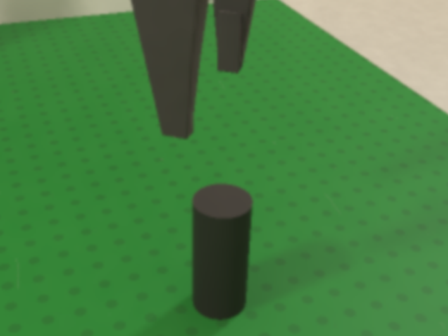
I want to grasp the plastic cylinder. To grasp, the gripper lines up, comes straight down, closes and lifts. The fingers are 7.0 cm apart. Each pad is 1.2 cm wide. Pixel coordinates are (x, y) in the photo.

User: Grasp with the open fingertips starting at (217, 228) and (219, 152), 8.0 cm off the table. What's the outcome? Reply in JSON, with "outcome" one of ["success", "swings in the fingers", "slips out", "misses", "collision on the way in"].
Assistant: {"outcome": "misses"}
